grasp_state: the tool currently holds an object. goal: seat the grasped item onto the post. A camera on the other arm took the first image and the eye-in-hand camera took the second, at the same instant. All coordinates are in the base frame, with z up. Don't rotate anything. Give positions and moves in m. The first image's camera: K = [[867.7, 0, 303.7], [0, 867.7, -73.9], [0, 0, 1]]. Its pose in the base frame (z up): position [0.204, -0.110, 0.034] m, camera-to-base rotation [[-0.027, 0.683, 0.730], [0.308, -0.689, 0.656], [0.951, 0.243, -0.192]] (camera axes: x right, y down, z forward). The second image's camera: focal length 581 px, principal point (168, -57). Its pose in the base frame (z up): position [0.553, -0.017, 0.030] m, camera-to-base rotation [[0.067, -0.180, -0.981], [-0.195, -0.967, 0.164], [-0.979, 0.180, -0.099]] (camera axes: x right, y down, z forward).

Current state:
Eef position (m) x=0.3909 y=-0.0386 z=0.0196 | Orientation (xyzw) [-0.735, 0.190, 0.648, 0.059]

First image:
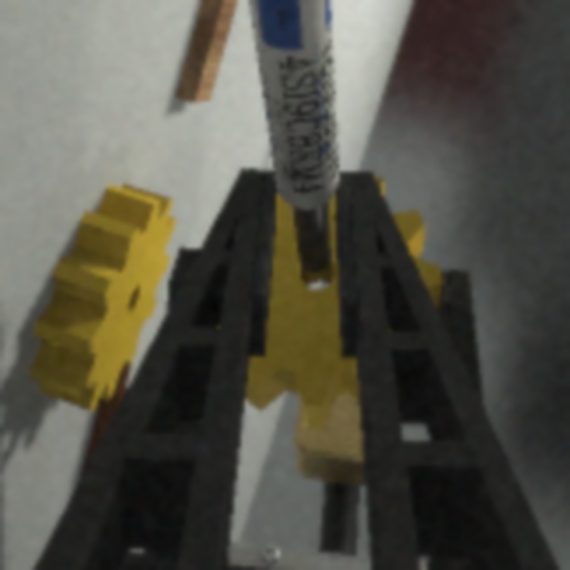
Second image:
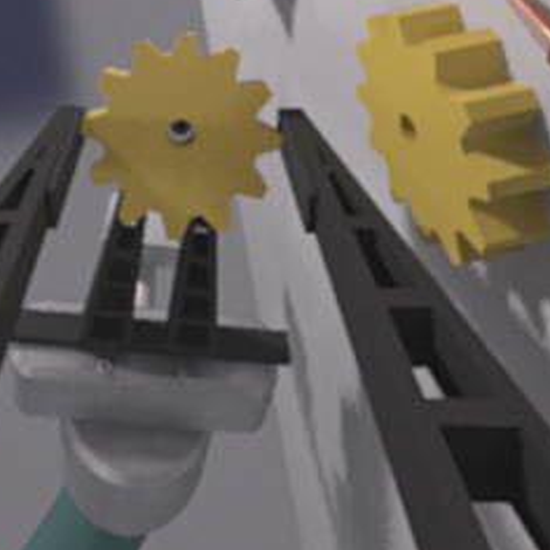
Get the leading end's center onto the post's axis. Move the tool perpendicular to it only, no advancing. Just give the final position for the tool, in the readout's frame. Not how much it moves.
x=0.3909 y=-0.0397 z=0.0198
